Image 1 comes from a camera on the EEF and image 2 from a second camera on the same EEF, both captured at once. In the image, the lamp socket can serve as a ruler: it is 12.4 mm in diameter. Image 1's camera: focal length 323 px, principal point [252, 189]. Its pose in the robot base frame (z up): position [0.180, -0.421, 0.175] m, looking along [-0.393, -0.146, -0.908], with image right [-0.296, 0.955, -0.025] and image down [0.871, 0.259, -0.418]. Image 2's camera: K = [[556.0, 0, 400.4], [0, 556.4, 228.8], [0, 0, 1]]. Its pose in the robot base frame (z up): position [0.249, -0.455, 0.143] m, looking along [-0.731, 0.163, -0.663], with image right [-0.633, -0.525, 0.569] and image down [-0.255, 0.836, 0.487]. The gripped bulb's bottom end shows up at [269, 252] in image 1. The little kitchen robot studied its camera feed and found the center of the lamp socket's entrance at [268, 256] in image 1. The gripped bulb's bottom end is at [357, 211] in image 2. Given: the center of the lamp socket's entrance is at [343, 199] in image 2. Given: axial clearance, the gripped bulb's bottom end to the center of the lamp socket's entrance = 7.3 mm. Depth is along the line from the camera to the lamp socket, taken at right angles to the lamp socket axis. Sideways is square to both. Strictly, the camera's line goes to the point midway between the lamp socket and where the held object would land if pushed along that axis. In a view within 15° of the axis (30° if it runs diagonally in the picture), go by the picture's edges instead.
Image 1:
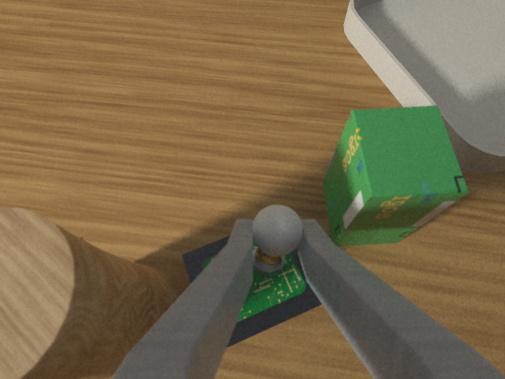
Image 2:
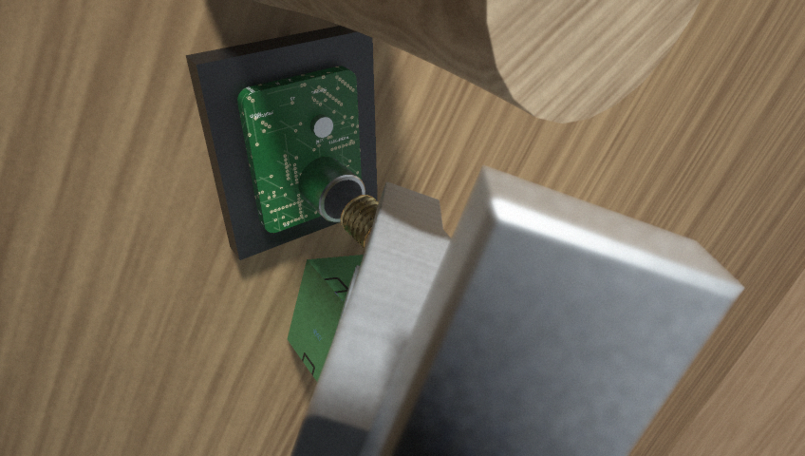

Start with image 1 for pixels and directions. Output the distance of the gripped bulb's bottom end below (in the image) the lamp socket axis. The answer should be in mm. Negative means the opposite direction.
-0.2

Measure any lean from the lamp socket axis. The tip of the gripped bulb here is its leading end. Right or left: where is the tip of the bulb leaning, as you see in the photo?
left

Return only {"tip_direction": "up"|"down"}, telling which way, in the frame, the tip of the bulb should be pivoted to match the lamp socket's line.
{"tip_direction": "up"}

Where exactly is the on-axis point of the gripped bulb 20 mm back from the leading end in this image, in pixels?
[275, 234]

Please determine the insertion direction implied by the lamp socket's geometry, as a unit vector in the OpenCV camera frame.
[0.03, 0.42, 0.91]

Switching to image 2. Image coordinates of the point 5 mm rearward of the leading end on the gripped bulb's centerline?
[367, 221]

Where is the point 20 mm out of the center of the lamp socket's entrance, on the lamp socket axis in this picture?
[381, 234]

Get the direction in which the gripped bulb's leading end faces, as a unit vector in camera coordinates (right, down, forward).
[-0.61, -0.58, 0.54]

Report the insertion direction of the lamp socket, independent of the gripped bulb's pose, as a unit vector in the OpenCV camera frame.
[-0.57, -0.49, 0.66]

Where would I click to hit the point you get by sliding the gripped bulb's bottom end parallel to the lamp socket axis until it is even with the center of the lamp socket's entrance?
[343, 199]

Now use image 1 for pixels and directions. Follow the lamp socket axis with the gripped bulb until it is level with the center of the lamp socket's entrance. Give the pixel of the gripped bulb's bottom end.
[268, 256]
